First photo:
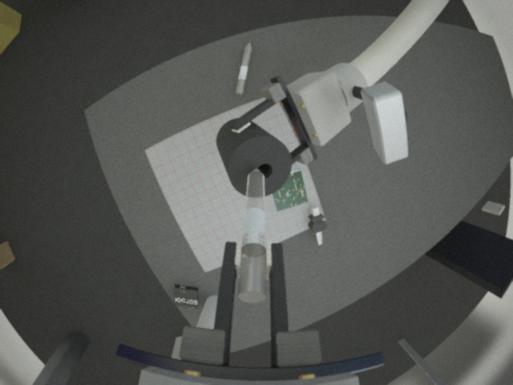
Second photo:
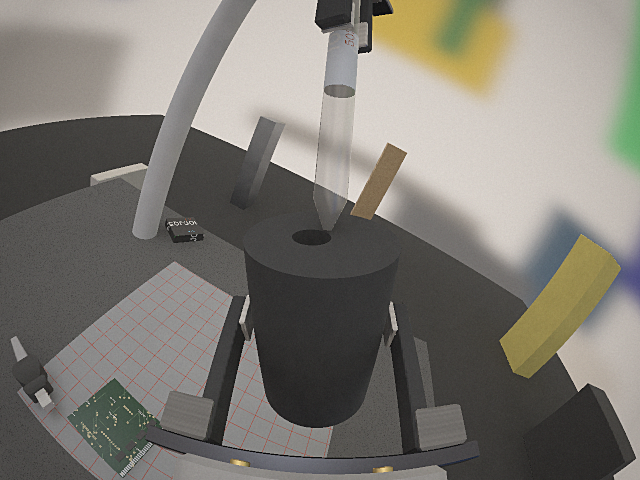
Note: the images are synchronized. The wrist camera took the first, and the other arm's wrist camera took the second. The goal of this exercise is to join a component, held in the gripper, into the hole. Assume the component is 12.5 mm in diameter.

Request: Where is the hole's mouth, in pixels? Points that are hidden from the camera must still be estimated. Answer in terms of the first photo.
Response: [264, 171]
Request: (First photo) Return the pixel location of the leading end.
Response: [256, 170]
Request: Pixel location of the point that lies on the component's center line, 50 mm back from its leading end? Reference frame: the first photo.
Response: [254, 210]
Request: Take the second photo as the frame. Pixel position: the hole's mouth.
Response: [311, 236]
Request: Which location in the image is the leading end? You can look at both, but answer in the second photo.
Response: [327, 230]
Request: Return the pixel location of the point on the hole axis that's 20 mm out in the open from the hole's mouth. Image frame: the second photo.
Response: [313, 180]
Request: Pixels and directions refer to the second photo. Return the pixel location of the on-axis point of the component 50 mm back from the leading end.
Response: [338, 101]
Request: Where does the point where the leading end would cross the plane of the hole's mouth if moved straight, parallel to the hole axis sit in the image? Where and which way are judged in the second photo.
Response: [327, 231]
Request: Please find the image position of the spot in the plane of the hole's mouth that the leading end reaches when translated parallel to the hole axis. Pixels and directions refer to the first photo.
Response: [256, 170]
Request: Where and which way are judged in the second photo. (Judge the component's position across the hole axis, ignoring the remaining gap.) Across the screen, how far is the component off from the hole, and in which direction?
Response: 5.5 mm to the right
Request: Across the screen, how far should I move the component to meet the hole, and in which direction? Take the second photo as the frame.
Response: 5.5 mm to the left
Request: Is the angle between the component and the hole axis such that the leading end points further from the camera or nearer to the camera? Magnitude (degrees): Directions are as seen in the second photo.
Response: Nearer, 18.0 degrees
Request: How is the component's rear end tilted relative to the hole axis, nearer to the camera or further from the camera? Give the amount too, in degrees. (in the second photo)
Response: Further, 18.0 degrees
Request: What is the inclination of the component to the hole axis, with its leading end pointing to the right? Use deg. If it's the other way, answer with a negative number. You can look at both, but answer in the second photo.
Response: -2.8
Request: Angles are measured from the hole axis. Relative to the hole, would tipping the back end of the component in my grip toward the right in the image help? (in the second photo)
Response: No
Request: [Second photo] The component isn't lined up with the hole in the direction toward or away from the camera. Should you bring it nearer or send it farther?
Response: Nearer
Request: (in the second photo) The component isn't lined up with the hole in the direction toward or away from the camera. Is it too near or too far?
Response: Too far
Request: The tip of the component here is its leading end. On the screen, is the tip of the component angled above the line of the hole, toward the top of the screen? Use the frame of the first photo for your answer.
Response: Yes
